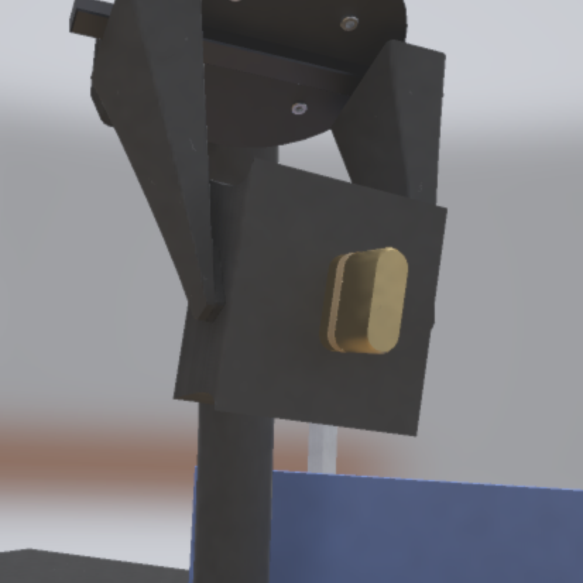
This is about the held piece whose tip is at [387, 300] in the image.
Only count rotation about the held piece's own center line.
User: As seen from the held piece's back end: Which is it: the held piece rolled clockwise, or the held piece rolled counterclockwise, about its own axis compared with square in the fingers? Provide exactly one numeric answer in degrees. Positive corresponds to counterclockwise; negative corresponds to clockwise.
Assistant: 4
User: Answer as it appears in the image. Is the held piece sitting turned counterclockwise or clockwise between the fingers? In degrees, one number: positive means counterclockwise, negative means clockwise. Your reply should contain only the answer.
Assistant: -4
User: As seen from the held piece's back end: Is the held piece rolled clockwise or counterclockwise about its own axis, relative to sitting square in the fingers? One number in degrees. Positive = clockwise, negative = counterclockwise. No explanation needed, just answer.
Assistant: -4
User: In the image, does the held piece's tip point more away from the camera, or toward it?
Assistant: Toward
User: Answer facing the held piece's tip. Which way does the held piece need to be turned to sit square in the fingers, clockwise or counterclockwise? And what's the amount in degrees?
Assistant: 4° counterclockwise
